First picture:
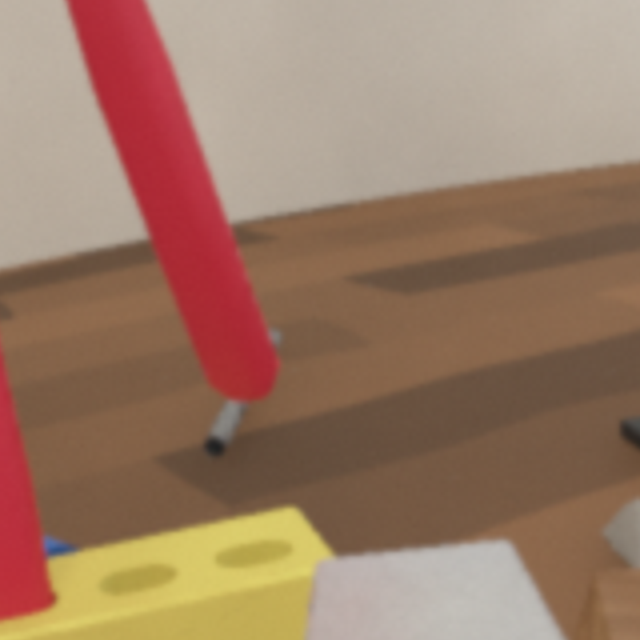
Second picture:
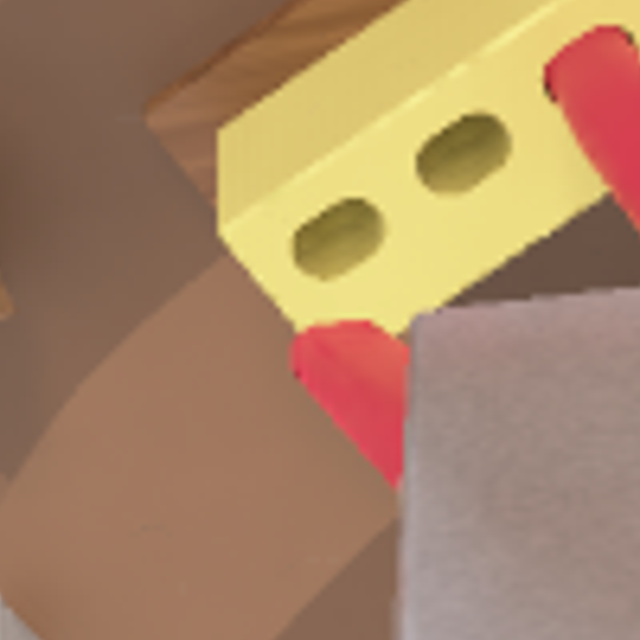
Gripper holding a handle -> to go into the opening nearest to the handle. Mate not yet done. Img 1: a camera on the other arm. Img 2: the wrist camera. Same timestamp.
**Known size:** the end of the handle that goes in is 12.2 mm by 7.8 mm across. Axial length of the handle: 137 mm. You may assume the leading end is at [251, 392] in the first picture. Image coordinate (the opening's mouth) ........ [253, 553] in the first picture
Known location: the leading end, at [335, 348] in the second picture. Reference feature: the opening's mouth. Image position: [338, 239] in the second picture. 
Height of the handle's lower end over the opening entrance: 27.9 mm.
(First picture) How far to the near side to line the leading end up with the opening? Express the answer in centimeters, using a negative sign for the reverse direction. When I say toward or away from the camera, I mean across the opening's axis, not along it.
0.1
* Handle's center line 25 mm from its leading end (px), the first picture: [200, 259]
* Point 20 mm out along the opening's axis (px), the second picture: [348, 307]
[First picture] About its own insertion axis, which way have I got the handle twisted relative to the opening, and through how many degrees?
Clockwise, through 33 degrees.
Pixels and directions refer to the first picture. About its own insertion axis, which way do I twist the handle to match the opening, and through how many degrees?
Counterclockwise, through 33 degrees.
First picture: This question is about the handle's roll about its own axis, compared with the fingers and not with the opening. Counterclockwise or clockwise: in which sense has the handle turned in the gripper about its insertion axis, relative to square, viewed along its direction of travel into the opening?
Clockwise
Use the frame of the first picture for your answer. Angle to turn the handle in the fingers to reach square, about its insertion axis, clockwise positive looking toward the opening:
-7°
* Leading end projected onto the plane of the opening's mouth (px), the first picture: [268, 550]
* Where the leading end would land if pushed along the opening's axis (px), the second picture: [322, 250]
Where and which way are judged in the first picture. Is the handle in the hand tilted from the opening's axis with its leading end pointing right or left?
Right
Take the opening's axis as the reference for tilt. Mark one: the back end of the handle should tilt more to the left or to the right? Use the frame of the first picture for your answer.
right
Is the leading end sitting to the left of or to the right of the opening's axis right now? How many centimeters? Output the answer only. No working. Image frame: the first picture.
0.3 cm right
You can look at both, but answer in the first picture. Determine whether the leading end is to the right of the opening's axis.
Yes
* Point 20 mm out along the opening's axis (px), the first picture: [240, 442]
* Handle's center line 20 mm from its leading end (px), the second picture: [368, 379]
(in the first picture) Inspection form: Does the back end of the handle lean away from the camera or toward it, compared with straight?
The back end leans 14° toward the camera.
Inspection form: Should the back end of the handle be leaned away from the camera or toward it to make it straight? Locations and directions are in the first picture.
The back end should be leaned 14° away from the camera.
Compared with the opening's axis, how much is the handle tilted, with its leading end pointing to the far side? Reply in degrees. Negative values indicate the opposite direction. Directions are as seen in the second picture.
17
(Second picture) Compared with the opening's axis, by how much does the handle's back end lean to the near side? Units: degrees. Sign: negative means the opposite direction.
17
